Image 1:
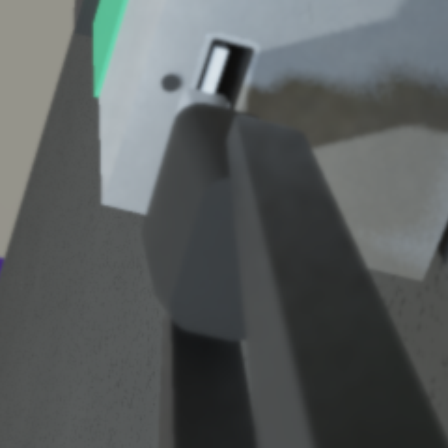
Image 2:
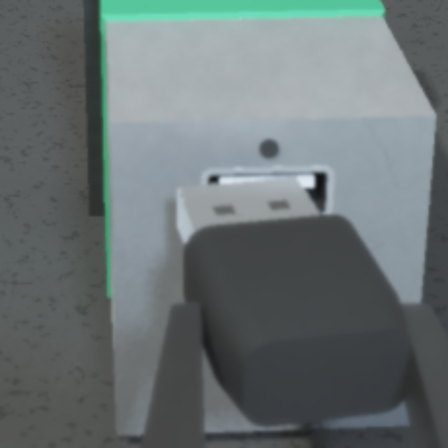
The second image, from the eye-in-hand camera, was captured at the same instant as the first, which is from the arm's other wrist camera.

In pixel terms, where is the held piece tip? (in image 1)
x=188, y=145

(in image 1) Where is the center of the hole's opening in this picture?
x=216, y=94

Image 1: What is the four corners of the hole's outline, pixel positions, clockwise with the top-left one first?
x=212, y=36, x=255, y=48, x=221, y=149, x=178, y=139

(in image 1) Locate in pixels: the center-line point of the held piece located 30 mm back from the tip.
x=231, y=256

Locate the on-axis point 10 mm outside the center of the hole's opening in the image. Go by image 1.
x=225, y=133

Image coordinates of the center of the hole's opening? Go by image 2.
x=267, y=193

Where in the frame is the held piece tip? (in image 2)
x=237, y=201

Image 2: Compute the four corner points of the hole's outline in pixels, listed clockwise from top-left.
x=207, y=174, x=328, y=171, x=326, y=213, x=207, y=216

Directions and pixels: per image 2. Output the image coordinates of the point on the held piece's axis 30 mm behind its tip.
x=324, y=372

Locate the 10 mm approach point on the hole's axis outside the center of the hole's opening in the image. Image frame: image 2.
x=279, y=240

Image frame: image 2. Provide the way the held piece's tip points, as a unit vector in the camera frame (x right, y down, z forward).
[-0.20, -0.42, 0.88]

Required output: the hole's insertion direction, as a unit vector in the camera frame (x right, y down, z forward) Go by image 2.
[-0.06, -0.42, 0.90]

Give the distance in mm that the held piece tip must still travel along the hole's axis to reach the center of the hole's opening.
6 mm

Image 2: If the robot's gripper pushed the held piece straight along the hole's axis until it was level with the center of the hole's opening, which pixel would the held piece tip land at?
x=231, y=173

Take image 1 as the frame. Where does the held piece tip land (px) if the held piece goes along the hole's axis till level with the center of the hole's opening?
x=184, y=119

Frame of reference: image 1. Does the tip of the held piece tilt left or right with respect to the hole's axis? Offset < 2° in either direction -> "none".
Left

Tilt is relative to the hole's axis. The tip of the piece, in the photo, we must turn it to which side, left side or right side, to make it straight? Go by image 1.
right

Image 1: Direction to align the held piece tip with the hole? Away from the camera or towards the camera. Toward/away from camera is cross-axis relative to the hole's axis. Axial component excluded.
Towards

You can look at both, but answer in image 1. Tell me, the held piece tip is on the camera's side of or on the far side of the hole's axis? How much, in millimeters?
Far side, 2 mm

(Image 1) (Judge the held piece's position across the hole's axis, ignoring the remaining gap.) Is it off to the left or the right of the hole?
left

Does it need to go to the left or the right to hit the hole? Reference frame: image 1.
right

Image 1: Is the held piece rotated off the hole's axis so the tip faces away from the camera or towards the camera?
Away

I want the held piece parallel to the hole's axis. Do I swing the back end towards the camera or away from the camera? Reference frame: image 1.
Away
